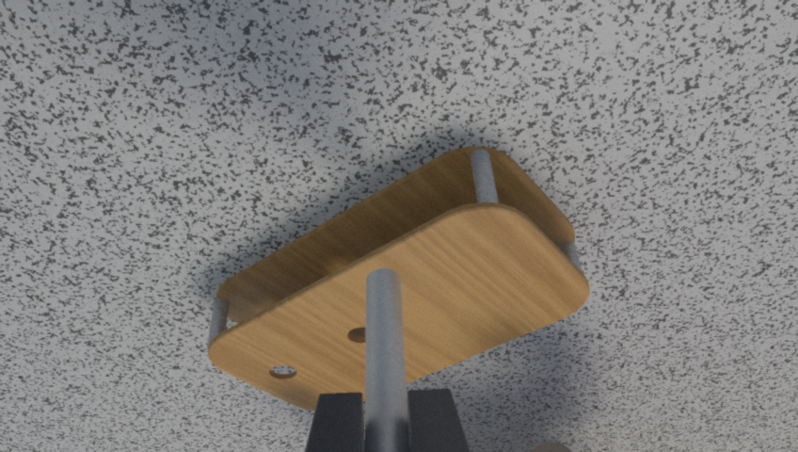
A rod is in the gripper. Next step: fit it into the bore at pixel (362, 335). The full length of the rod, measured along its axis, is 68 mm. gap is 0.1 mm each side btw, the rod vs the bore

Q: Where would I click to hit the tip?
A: [383, 281]
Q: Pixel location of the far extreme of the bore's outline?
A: [362, 343]
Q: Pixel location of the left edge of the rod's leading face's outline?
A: [366, 281]
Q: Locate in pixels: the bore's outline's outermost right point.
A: [376, 334]
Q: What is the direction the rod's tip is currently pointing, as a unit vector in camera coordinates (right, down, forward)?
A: [-0.03, -0.63, 0.77]
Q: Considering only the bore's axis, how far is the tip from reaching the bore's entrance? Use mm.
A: 10 mm
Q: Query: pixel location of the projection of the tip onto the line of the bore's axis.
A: [362, 366]
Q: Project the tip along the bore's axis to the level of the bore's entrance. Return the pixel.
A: [382, 247]
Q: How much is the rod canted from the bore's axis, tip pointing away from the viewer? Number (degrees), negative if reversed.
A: 9.8
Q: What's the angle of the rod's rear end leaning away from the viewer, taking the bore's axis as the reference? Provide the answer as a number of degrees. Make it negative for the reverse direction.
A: -9.8
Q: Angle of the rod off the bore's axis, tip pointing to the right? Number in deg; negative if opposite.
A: 0.8
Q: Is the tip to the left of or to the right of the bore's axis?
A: Right
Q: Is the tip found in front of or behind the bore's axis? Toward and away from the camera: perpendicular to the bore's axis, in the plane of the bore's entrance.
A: In front
